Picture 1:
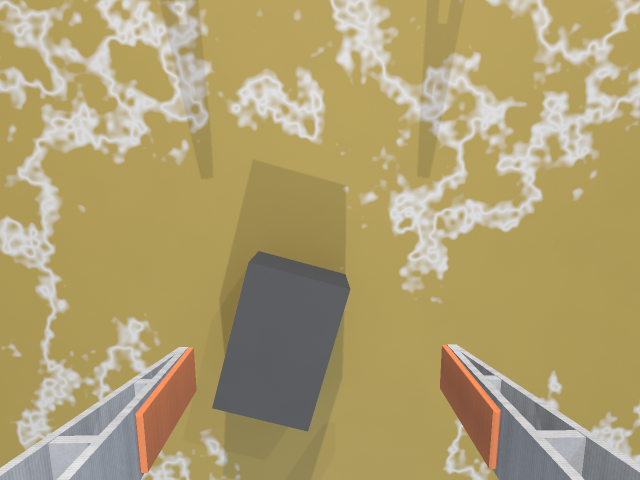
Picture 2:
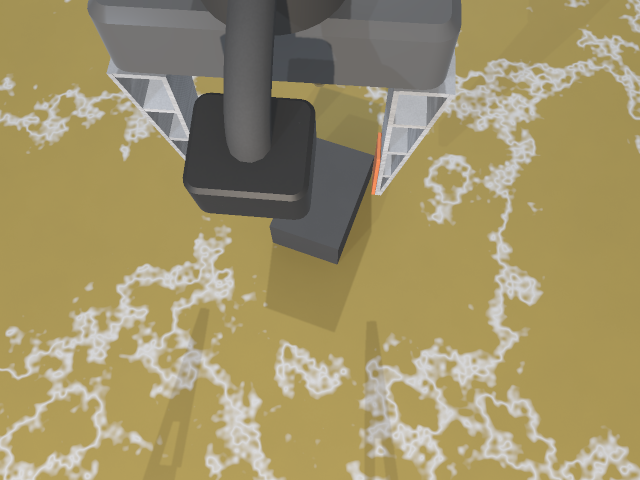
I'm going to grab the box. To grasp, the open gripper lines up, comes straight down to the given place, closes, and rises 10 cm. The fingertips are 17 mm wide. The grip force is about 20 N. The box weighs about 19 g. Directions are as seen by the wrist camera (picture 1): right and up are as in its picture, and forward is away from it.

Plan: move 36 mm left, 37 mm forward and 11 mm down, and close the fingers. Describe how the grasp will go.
It's held firmly, and lifts cleanly.

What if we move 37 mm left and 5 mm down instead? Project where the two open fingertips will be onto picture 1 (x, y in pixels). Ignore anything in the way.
(95, 382) and (340, 379)

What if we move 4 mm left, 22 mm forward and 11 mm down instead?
(204, 376) and (414, 374)
